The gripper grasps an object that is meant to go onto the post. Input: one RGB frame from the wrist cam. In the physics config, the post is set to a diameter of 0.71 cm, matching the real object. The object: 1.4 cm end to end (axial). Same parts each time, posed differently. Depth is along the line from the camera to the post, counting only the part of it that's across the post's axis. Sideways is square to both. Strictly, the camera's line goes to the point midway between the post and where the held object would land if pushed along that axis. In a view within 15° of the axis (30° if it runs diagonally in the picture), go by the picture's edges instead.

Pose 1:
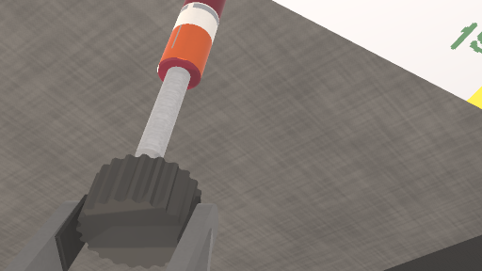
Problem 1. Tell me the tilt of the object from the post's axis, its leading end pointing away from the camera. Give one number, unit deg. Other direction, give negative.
2.9
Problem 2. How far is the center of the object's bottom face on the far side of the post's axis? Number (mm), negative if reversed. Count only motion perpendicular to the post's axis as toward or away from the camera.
-2.5
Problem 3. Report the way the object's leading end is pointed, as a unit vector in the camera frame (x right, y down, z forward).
[-0.02, -0.63, 0.78]
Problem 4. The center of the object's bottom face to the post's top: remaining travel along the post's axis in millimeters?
12.0 mm

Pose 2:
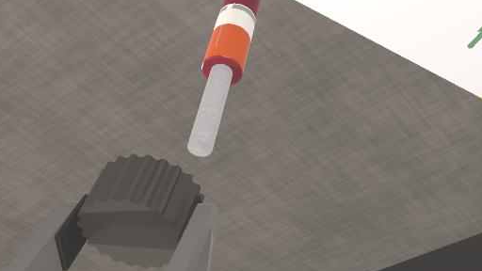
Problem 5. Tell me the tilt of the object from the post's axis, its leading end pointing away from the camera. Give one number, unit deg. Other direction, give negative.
0.2
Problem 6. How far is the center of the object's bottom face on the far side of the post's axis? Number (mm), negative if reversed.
-5.8
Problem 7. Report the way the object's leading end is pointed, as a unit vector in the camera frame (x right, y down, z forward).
[0.10, -0.63, 0.77]
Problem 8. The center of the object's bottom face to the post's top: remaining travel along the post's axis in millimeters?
22.4 mm

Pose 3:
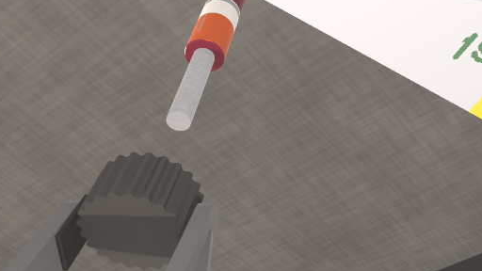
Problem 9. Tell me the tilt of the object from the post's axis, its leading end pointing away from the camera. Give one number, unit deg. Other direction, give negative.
0.6
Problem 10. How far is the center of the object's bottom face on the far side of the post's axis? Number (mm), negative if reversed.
-1.3
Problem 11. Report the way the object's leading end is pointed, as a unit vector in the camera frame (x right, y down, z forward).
[0.05, -0.57, 0.82]
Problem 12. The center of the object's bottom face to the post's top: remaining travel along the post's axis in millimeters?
28.8 mm

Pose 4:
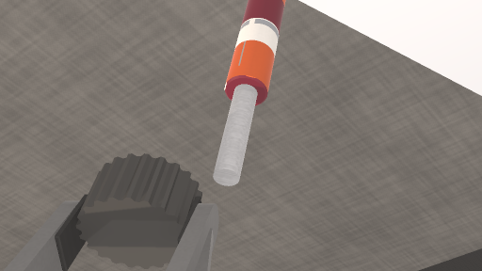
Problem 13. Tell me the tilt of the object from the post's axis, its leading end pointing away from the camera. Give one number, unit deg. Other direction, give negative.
3.8
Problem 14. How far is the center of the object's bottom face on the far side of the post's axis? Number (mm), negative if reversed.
-0.2
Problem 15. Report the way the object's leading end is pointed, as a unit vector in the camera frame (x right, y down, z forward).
[0.02, -0.61, 0.79]
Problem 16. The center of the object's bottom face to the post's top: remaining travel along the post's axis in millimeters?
9.7 mm

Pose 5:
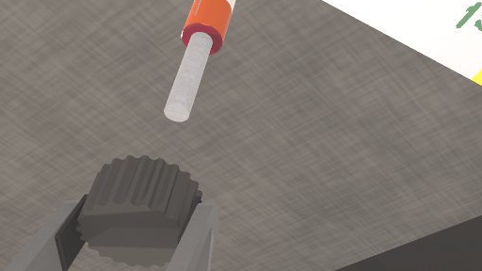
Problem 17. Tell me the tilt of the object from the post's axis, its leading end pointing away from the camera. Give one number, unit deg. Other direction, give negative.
0.0
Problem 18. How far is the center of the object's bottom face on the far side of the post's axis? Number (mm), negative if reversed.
0.0
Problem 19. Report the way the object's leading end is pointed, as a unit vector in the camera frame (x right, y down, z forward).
[0.02, -0.66, 0.75]
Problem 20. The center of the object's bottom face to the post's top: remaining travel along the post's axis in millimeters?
27.9 mm
